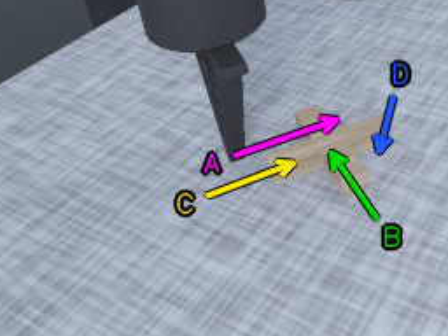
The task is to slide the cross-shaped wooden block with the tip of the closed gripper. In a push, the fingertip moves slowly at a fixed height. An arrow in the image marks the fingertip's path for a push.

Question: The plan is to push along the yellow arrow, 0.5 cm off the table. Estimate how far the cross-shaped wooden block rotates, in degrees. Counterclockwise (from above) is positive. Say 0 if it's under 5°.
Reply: 0
